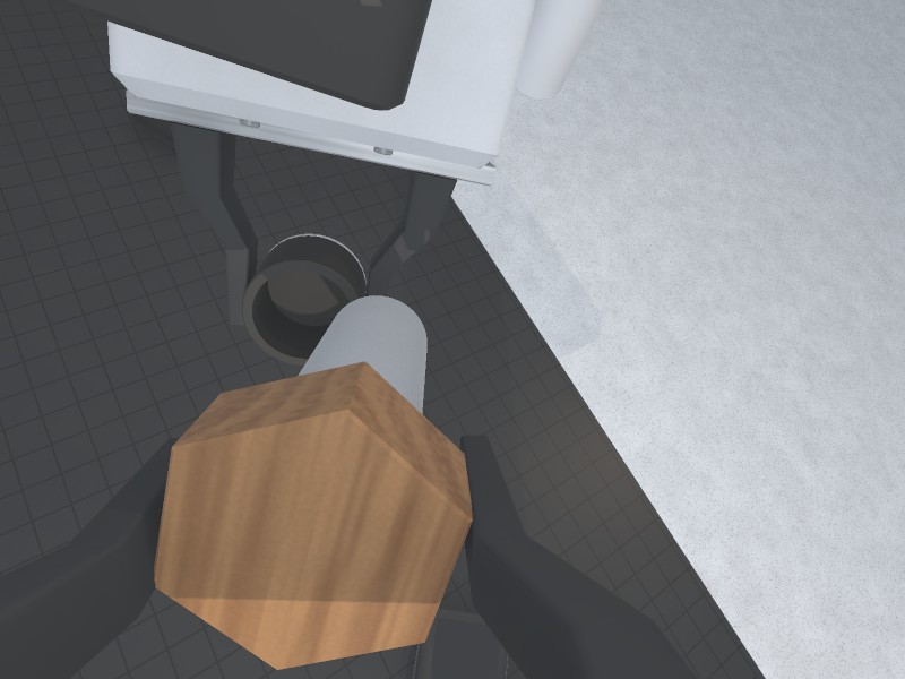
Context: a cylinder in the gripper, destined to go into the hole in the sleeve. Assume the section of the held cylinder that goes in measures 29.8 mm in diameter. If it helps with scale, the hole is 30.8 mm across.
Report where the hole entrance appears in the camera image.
[303, 316]
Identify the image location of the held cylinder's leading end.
[378, 343]
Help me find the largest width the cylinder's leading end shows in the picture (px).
99 px
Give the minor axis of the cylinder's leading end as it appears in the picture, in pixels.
91 px
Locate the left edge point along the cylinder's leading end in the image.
[329, 332]
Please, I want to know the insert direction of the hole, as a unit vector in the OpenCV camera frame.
[-0.10, -0.48, 0.87]
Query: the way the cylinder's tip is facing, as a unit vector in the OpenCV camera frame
[-0.02, -0.34, 0.94]
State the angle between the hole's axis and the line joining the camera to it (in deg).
27°
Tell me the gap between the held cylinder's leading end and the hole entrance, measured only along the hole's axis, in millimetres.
12 mm
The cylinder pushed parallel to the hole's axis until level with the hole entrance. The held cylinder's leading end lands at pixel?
[379, 325]
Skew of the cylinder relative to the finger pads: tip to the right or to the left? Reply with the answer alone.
right
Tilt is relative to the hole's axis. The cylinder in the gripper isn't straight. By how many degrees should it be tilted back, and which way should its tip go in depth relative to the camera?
7°, tip toward the camera
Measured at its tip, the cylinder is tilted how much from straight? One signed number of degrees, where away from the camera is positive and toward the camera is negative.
+7°
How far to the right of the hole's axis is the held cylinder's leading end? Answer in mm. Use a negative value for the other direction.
24
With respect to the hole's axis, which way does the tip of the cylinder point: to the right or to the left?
right
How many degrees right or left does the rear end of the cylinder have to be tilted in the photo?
7° right.
